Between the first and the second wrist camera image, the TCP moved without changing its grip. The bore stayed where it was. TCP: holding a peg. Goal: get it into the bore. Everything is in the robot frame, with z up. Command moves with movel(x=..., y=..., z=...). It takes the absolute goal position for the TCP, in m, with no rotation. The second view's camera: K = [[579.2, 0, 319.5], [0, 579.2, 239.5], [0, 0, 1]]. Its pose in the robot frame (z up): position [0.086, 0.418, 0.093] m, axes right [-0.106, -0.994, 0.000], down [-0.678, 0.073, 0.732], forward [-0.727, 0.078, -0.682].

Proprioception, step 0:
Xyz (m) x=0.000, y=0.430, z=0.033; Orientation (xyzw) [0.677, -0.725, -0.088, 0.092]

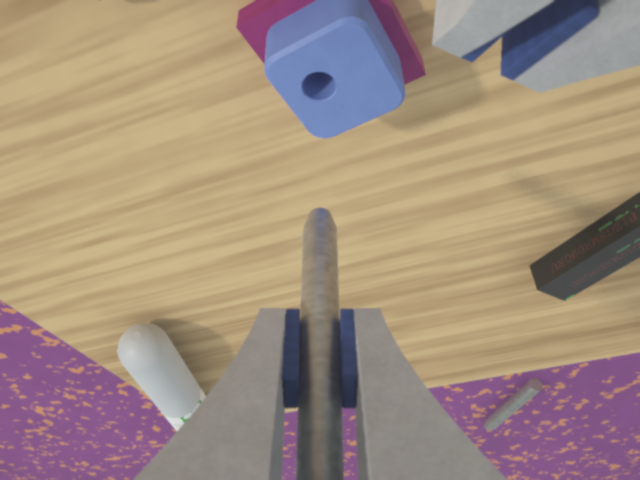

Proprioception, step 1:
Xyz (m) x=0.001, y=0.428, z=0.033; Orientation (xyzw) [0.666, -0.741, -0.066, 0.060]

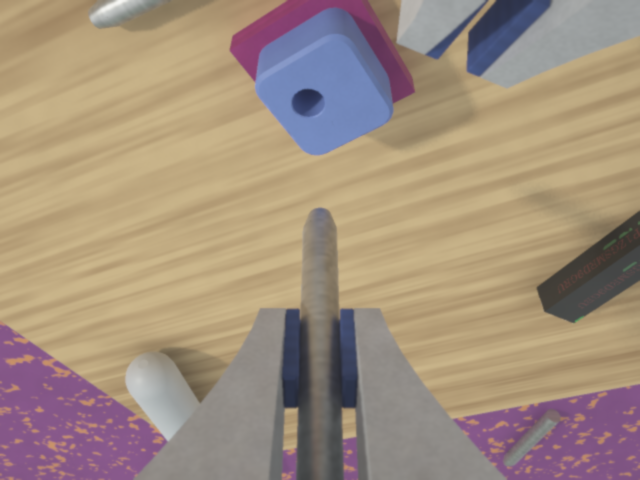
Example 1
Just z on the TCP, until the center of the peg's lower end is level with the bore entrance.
movel(x=0.001, y=0.428, z=0.006)
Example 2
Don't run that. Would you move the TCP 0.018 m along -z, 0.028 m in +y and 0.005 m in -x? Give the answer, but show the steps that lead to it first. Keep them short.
Now at x=0.001, y=0.428, z=0.033
Move by x=-0.005, y=0.028, z=-0.018
x: 0.001 - 0.005 = -0.004
y: 0.428 + 0.028 = 0.456
z: 0.033 - 0.018 = 0.015
=> movel(x=-0.004, y=0.456, z=0.015)
